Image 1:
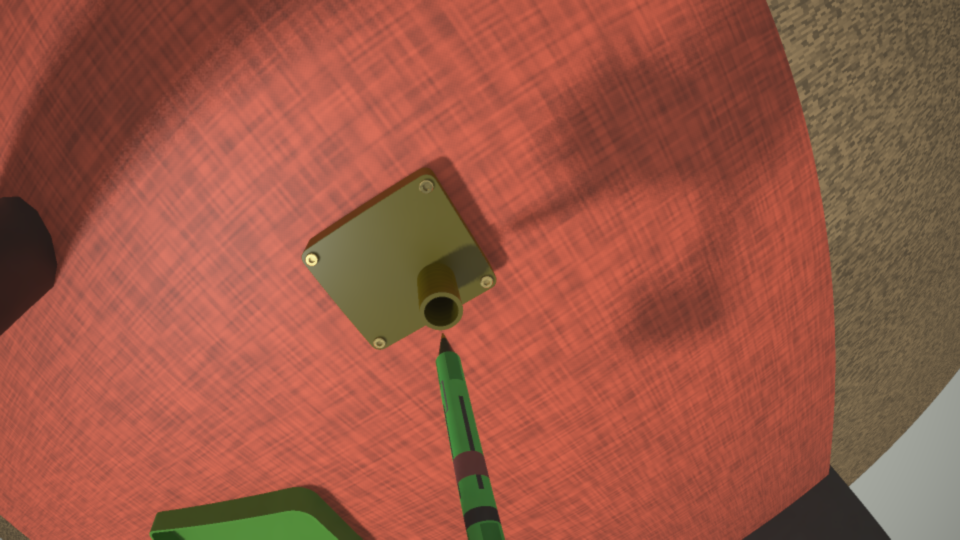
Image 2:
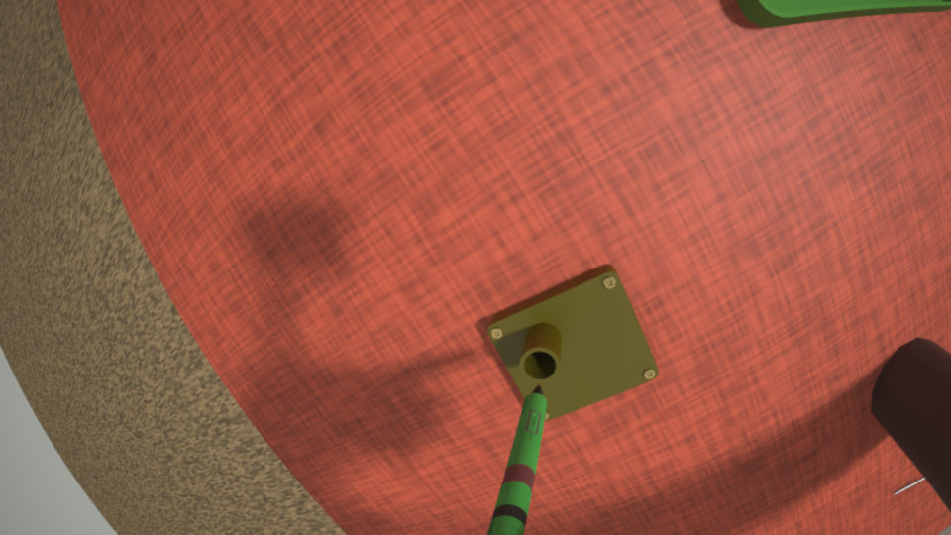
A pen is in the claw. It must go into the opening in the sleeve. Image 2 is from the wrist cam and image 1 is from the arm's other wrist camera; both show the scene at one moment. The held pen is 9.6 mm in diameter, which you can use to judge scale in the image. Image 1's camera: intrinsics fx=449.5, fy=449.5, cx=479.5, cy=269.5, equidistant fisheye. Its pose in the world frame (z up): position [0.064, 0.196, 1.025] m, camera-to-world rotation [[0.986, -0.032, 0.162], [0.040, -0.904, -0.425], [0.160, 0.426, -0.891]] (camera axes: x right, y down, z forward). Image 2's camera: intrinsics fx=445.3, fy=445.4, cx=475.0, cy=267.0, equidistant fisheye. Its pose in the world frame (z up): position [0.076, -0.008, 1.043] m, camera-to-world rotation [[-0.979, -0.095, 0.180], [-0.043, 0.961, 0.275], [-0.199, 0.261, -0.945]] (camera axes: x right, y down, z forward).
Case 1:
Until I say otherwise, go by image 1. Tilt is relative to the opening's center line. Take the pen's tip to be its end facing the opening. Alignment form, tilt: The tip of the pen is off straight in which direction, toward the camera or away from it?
The tip is off straight by 3° toward the camera.

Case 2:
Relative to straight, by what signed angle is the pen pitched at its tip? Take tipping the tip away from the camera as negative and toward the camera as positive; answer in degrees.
+3°

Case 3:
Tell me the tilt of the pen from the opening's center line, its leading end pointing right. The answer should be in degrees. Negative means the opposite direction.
-1

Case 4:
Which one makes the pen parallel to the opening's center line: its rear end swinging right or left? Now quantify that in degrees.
1° left
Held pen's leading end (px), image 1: [442, 334]
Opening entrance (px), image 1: [441, 311]
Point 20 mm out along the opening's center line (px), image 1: [445, 336]
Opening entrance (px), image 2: [539, 365]
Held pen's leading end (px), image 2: [539, 384]
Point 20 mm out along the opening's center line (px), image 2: [536, 386]
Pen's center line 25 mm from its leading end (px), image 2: [533, 412]
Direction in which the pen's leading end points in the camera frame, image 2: [0.22, -0.21, 0.95]
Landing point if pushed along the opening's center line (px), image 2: [542, 365]
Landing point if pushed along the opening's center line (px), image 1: [439, 311]
